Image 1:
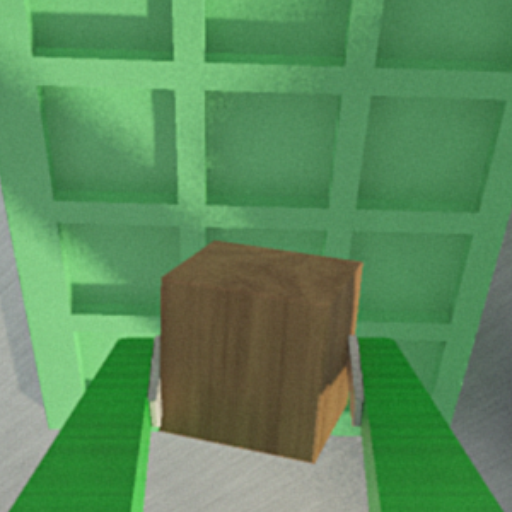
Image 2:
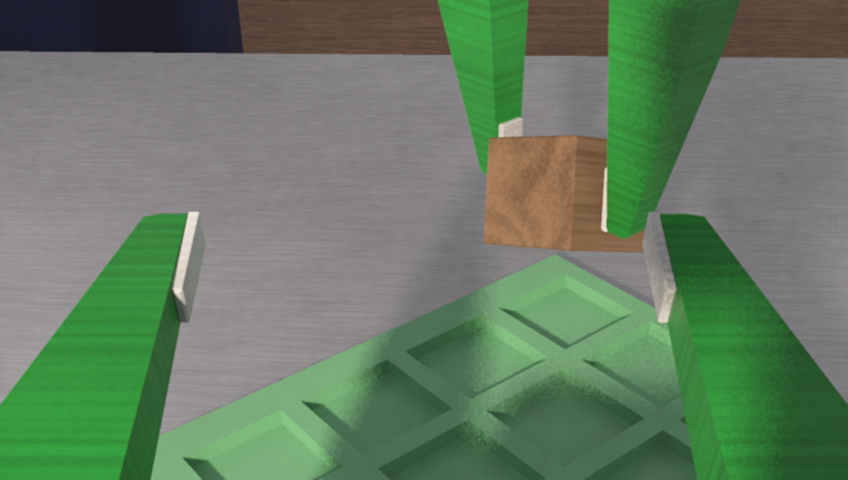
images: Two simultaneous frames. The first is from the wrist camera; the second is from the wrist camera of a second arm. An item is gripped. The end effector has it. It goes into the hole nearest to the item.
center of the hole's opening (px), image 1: (270, 152)
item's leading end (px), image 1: (282, 322)
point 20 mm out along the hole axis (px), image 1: (271, 206)
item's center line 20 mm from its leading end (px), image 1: (246, 363)
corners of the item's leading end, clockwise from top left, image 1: (215, 239), (363, 261), (347, 402), (209, 376)
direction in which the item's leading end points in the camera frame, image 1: [0.31, -0.36, 0.88]
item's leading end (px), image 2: (565, 248)
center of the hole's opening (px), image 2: (564, 414)
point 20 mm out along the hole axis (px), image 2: (567, 348)
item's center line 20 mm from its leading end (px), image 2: (570, 159)
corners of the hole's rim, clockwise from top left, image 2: (485, 410), (564, 367), (644, 418), (564, 467)
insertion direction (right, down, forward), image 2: [0.03, 0.87, 0.49]
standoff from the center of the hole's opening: 50 mm
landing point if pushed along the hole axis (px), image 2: (559, 423)
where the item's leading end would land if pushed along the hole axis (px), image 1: (277, 167)

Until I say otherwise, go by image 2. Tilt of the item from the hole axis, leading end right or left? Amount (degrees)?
left, 0.9°

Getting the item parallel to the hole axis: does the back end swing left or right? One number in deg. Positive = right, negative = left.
-0.9

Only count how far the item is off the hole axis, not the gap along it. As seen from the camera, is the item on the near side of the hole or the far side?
near

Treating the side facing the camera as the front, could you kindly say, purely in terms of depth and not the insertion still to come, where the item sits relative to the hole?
In front of it

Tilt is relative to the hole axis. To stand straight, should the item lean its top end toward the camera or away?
toward

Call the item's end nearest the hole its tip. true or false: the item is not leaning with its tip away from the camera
true

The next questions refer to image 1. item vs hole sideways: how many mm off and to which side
1 mm, right

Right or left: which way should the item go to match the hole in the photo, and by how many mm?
Left, 1 mm
